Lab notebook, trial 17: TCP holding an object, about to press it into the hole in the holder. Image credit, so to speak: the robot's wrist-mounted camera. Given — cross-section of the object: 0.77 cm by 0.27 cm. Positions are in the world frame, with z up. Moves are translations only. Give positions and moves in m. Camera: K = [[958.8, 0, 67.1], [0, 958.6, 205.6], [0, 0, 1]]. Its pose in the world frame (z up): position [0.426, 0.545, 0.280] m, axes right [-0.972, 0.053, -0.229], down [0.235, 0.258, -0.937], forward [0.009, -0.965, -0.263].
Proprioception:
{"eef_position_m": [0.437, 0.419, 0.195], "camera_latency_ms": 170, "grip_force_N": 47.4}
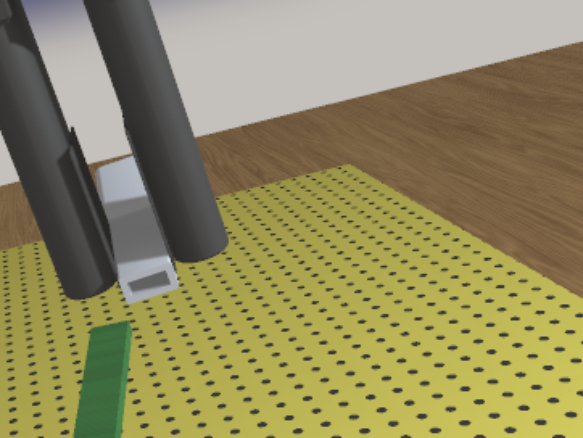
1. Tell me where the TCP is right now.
[0.437, 0.419, 0.195]
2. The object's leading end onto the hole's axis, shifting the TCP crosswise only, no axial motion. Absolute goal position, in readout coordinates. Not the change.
[0.428, 0.419, 0.192]
